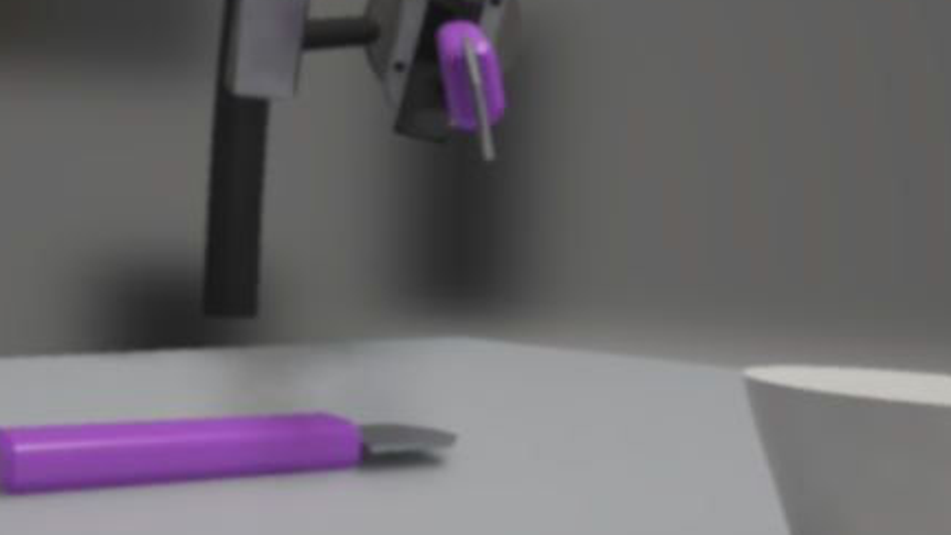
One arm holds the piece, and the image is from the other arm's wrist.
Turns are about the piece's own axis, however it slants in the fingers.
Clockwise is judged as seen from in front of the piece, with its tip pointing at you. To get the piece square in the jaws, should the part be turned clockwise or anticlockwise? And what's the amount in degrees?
26° clockwise
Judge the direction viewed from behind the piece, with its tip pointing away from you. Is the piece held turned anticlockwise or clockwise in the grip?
Clockwise
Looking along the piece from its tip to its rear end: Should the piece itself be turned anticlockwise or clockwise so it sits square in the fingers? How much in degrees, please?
26° clockwise
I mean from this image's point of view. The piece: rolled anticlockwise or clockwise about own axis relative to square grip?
Anticlockwise
